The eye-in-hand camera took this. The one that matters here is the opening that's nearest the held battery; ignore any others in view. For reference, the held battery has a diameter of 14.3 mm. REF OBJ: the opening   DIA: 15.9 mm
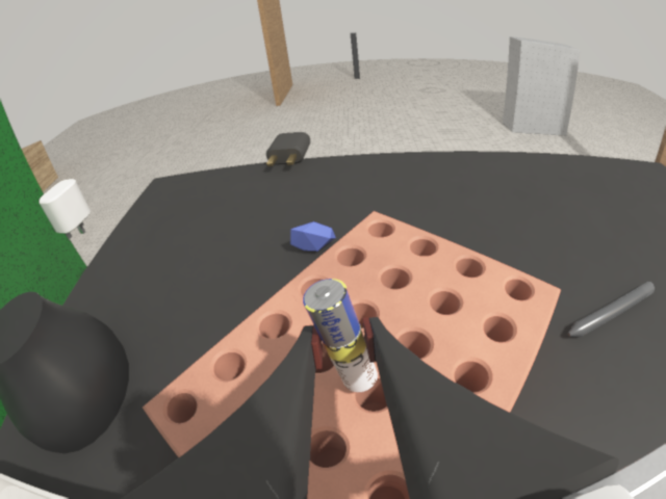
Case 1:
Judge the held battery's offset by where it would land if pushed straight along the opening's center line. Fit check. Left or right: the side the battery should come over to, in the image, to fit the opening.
Right
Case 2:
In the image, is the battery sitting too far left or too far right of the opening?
Left
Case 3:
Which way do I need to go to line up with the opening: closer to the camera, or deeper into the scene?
Closer to the camera.
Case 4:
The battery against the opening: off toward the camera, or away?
away
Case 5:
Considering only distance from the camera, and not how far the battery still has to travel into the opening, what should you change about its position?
Move it closer to the camera
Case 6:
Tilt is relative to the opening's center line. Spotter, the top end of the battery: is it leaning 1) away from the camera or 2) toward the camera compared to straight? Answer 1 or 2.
1
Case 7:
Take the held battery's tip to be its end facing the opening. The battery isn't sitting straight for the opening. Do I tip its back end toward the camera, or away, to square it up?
Toward
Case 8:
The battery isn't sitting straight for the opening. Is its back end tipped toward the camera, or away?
Away
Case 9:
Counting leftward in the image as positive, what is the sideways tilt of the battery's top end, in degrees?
10°
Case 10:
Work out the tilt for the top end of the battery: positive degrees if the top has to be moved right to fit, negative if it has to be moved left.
+10°
